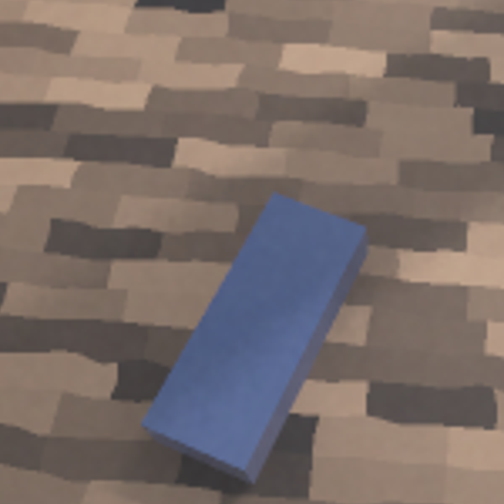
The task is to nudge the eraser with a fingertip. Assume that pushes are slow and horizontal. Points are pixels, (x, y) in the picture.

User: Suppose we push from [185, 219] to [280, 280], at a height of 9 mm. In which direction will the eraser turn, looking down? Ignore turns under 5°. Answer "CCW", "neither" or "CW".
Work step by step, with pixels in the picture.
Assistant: In the picture, it goes mostly right.
The center of mass is at [264, 331]. Projected to the push's height, it's at [262, 327].
The push's line passes above the center of mass.
Pushing right, above the center of mass, turns it clockwise.
Answer: CW
